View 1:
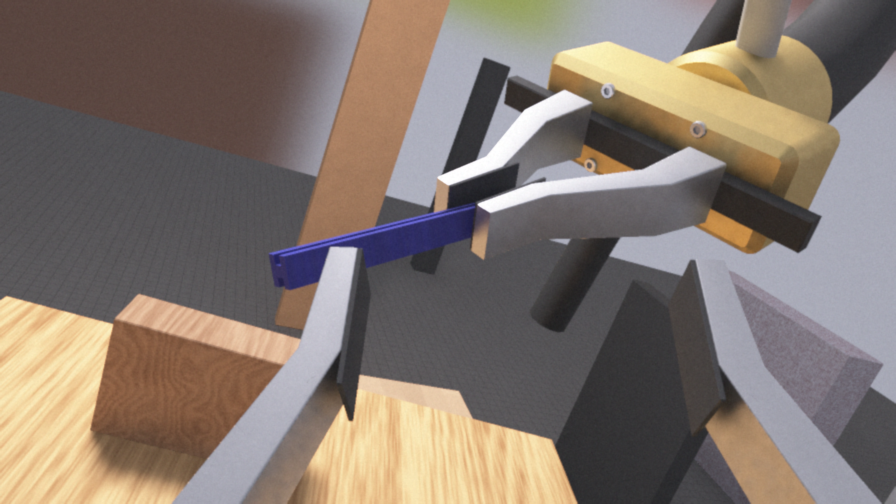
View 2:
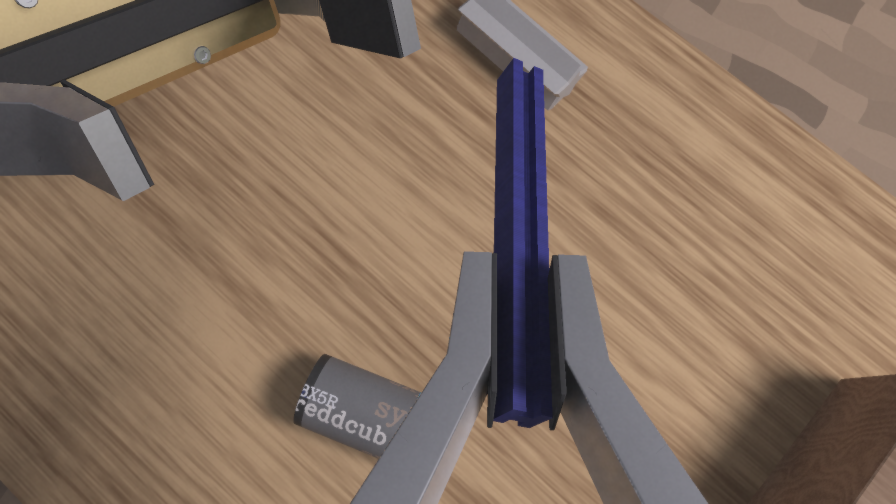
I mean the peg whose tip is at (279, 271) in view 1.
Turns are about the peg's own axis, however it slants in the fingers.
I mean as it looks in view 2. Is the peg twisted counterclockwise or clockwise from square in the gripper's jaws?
Clockwise
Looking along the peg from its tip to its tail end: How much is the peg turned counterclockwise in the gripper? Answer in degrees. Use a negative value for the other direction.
26
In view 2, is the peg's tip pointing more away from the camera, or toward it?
Away
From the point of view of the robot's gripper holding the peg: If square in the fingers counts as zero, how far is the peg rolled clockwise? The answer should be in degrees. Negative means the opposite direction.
26
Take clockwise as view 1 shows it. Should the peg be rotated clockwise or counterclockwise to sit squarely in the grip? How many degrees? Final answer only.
26° clockwise
